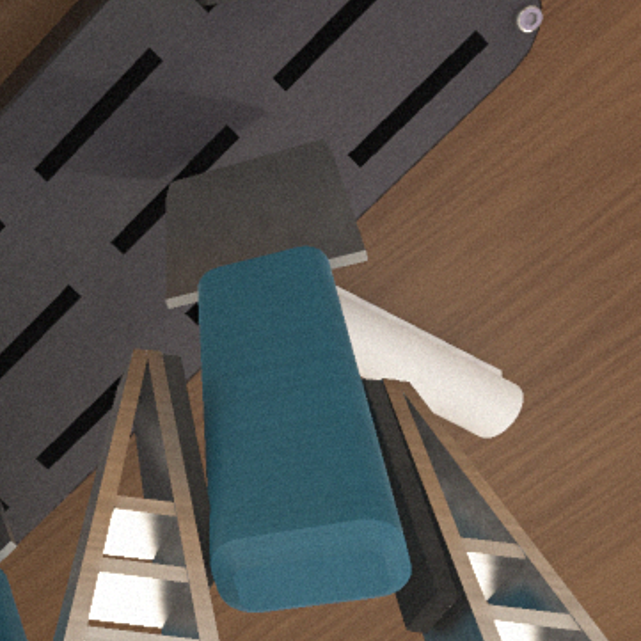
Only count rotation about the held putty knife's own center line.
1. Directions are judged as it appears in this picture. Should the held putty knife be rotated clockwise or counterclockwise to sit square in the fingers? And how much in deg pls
29.6° clockwise

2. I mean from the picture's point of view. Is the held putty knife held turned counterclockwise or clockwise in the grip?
Counterclockwise

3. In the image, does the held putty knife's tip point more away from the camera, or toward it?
Away

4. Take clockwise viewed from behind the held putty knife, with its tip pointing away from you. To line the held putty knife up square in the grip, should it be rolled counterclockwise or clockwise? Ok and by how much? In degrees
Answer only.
29.6° clockwise

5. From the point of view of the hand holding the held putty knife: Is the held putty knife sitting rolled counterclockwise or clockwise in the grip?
Counterclockwise
